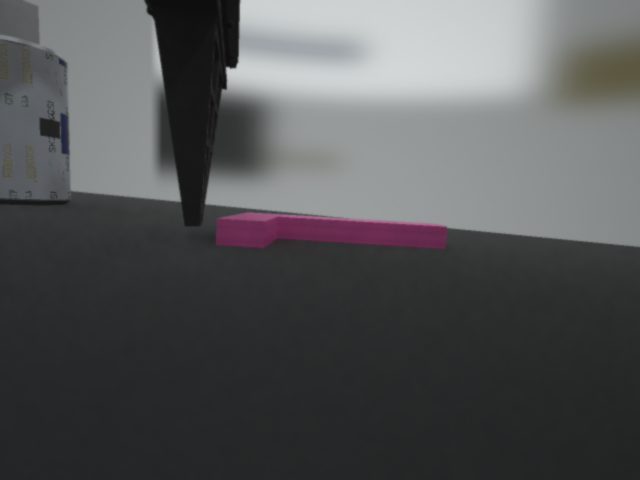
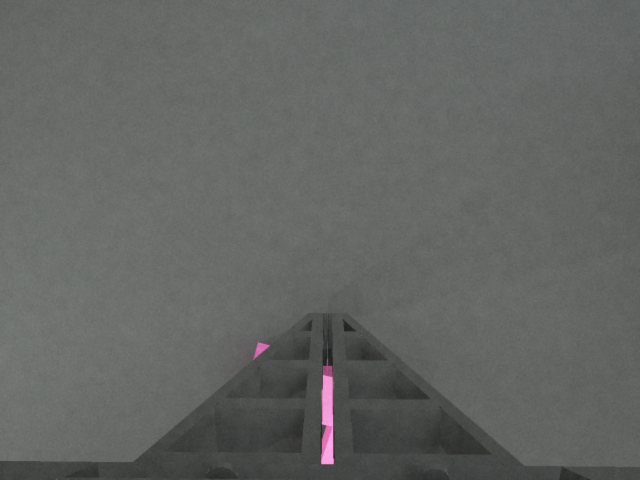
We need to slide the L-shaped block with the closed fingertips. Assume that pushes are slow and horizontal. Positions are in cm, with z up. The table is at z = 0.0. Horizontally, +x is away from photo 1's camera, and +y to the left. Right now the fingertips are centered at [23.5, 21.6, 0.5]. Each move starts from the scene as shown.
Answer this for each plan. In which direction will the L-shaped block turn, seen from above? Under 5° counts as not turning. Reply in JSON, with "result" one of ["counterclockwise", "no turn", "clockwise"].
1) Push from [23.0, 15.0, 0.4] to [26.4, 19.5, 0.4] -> {"result": "clockwise"}
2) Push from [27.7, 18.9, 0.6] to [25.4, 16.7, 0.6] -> {"result": "counterclockwise"}
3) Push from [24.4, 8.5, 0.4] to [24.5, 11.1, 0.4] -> {"result": "no turn"}
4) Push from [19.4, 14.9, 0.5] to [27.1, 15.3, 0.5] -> {"result": "counterclockwise"}
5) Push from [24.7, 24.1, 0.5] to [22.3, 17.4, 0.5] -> {"result": "counterclockwise"}
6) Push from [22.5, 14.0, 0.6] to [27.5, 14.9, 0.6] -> {"result": "counterclockwise"}
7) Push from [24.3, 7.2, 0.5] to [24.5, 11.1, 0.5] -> {"result": "no turn"}
